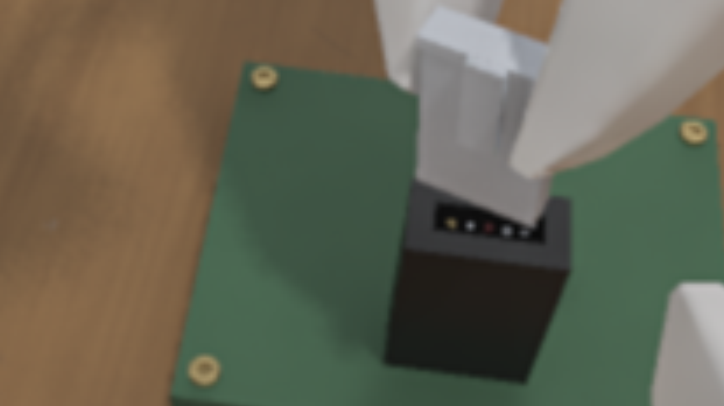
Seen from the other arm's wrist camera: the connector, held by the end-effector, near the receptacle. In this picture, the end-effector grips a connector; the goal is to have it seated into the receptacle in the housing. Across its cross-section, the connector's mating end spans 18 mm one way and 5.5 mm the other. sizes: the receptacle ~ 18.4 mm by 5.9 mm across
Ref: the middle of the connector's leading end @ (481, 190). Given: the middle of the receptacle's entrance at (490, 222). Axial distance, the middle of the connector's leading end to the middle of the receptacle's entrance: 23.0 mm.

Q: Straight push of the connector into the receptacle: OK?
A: Not yet. Swing the connector's back end 5 deg right, pivoting on its tip. Roll it 22 deg counterclockwise, as seen from its back end. Move the connector 3 mm right and 12 mm farther from the camera. Then slide it straight in.
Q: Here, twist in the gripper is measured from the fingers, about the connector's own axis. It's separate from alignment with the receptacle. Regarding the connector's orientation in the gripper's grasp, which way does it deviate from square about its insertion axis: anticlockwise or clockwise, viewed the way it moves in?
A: Anticlockwise
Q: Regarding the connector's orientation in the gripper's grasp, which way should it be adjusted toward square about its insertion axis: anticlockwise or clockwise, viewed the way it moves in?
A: Clockwise
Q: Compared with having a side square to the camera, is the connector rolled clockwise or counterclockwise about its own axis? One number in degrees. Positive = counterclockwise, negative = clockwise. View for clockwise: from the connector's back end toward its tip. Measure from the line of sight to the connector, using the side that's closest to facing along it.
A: -20
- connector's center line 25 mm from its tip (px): (495, 70)
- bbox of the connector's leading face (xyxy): [416, 154, 547, 228]
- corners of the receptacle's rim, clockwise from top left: (435, 201), (546, 215), (545, 244), (432, 230)
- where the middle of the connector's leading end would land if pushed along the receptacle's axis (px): (459, 276)
